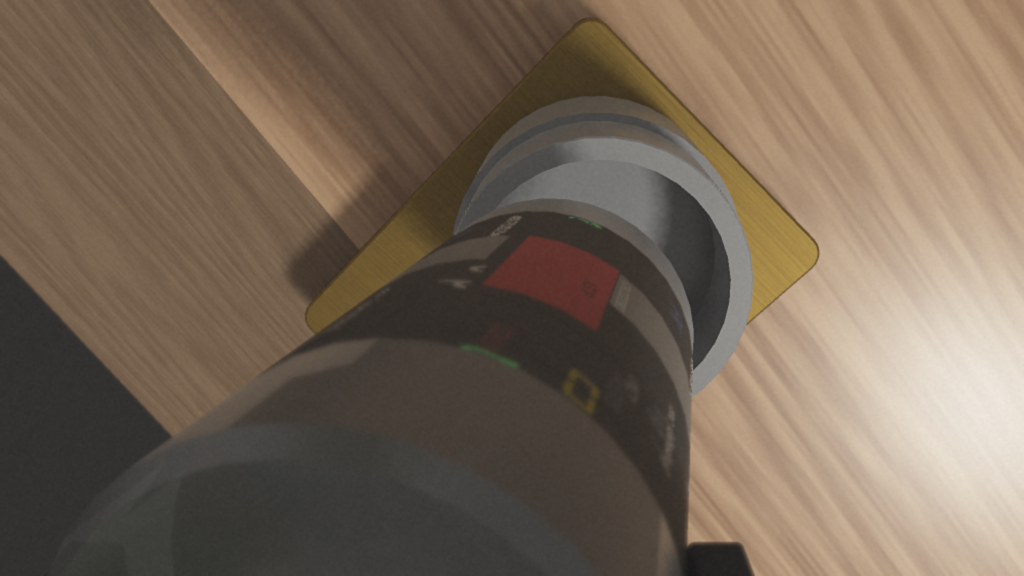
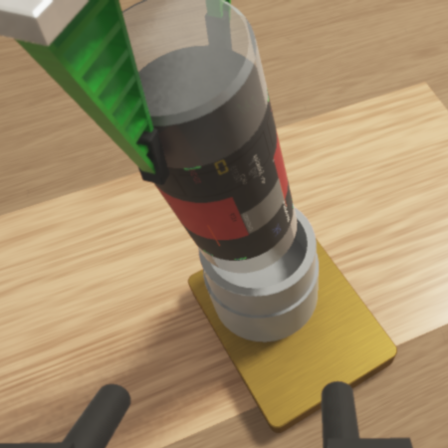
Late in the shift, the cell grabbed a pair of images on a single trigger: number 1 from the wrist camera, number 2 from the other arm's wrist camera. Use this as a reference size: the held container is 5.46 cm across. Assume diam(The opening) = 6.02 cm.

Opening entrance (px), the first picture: [597, 289]
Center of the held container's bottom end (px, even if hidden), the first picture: [554, 332]
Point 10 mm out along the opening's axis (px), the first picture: [598, 303]
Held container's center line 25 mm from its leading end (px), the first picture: [532, 374]
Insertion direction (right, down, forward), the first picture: [0.07, -0.30, 0.95]
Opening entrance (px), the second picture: [257, 243]
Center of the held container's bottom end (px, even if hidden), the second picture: [246, 227]
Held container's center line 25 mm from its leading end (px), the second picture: [236, 203]
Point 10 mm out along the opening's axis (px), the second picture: [255, 234]
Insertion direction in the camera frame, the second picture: [-0.02, 0.45, 0.89]
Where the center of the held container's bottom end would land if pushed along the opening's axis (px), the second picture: [252, 256]
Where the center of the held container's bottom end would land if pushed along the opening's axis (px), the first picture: [557, 288]
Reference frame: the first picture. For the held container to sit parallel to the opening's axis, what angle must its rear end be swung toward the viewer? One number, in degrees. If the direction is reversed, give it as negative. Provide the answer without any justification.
-4
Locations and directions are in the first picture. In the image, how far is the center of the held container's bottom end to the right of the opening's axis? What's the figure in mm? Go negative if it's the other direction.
-9.2
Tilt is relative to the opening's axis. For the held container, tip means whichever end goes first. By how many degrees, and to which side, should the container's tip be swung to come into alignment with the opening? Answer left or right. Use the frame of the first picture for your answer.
7 degrees, left
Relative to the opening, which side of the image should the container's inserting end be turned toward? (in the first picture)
Left
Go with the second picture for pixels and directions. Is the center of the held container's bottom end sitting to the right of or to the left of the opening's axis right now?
Left
